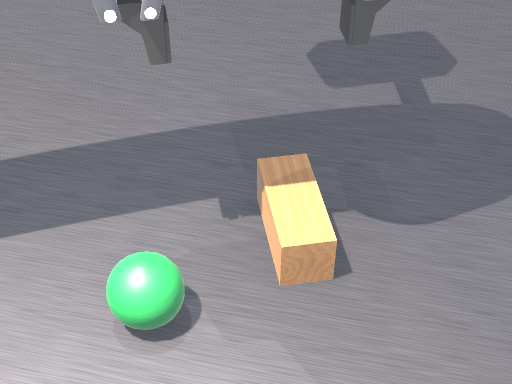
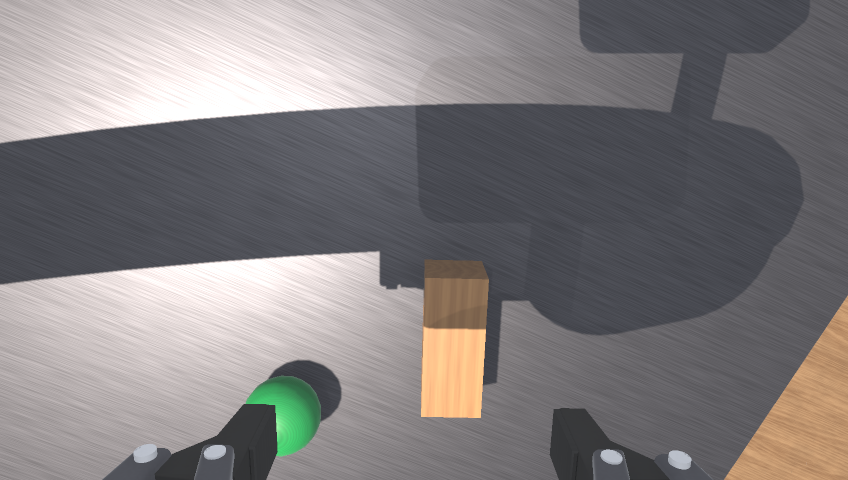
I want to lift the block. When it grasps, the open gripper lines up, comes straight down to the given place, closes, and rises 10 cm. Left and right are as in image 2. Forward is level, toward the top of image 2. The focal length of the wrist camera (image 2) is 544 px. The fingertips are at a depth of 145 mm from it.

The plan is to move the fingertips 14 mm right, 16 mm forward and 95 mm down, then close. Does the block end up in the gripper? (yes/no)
yes

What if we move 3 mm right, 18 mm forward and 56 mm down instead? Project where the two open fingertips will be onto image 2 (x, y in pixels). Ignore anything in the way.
(321, 292) and (525, 295)

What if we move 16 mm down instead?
(291, 396) and (538, 399)
